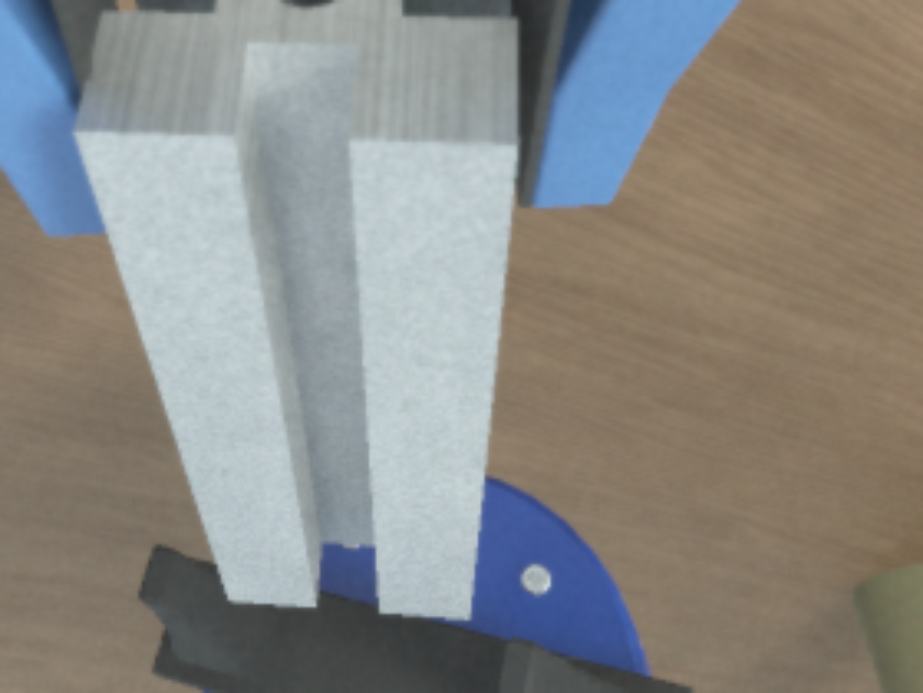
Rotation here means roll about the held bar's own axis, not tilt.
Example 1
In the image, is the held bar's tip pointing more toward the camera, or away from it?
away

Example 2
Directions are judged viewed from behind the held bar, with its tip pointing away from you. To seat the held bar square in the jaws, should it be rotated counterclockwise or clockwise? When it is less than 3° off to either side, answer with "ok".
counterclockwise
